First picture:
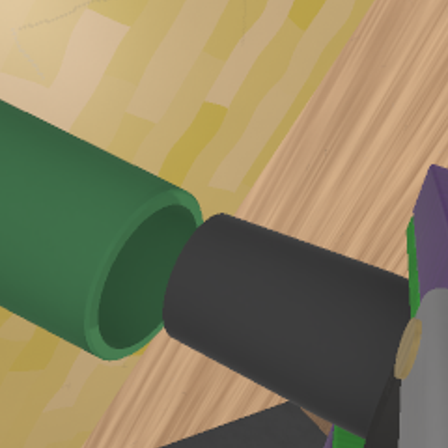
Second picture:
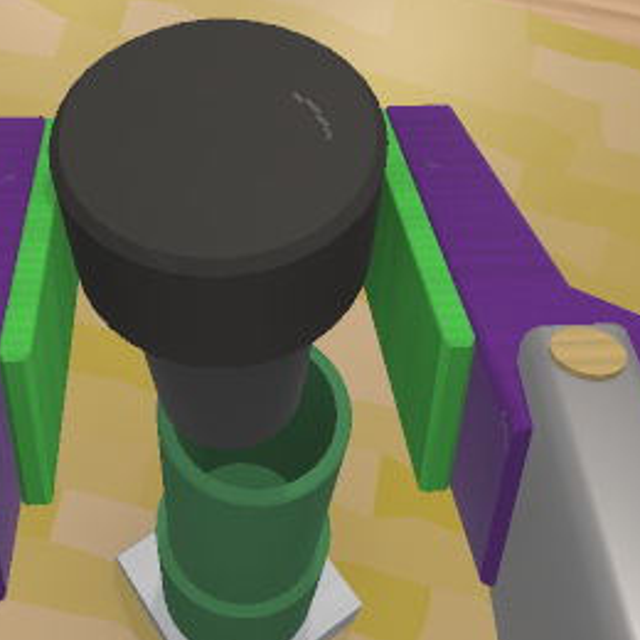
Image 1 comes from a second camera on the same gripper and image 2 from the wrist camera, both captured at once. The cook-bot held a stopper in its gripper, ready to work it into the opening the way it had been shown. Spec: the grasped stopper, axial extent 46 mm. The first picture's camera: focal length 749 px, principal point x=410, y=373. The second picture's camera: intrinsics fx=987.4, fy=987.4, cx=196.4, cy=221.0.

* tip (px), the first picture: x=201, y=277
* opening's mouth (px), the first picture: x=151, y=278
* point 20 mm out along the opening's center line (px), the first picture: x=284, y=345
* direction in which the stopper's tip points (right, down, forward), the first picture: [-0.91, -0.40, 0.10]
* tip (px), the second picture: x=229, y=381
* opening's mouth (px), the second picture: x=254, y=409
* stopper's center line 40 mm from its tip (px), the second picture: x=218, y=171
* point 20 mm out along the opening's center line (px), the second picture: x=261, y=332
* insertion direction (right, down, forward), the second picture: [0.01, 0.57, 0.82]
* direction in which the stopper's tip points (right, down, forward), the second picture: [0.05, 0.59, 0.80]
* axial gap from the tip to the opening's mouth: 7 mm
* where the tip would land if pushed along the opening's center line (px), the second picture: x=228, y=404
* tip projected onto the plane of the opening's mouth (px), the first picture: x=158, y=255
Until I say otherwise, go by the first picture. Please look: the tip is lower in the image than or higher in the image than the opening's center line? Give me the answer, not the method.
higher
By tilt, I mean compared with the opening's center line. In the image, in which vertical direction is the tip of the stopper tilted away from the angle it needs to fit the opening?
Down
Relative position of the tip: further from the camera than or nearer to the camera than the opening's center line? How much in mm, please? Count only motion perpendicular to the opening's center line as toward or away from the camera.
nearer, 1 mm
